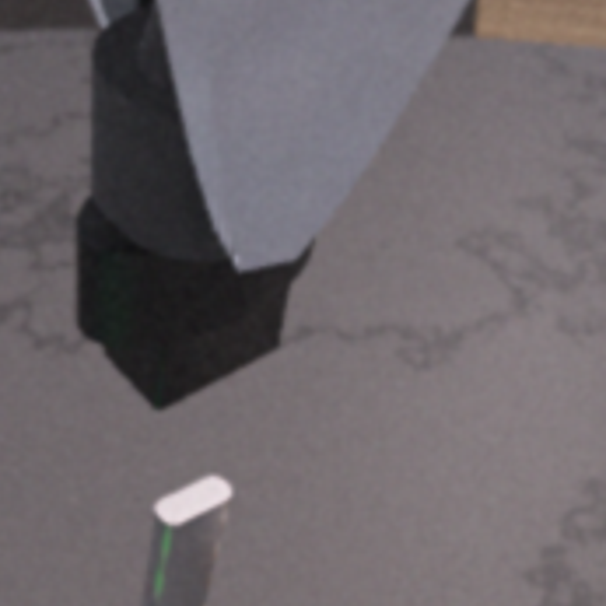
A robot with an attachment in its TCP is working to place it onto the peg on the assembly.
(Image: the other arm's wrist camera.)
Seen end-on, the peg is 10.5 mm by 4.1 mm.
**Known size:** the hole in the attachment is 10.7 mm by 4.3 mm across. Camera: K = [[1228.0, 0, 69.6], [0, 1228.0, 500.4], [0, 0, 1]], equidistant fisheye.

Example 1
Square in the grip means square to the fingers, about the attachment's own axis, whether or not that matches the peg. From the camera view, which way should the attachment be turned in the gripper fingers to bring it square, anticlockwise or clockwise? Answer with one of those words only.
clockwise
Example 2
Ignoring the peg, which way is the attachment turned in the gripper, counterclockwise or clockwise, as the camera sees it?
It's turned counterclockwise in the gripper.
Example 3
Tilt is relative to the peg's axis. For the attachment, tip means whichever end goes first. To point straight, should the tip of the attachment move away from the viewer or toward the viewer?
toward
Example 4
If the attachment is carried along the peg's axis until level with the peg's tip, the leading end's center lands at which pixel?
(165, 512)
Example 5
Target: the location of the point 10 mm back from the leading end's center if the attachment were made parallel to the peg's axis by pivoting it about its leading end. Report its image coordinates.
(202, 279)
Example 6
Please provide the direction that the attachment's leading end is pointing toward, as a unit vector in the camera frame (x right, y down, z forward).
[0.01, 0.57, 0.82]
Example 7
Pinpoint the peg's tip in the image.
(193, 500)
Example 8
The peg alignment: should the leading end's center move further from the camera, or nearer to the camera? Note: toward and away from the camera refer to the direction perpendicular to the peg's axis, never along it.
further
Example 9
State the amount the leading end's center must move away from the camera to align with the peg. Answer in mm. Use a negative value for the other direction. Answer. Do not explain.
2.8
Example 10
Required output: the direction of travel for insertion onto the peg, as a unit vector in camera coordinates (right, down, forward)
[-0.04, 0.63, 0.78]
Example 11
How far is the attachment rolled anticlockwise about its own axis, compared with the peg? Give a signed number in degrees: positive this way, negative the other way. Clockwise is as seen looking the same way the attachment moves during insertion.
1
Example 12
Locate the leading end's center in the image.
(191, 350)
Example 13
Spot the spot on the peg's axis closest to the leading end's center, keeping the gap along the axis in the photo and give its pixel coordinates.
(224, 338)
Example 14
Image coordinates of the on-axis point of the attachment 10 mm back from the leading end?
(198, 284)
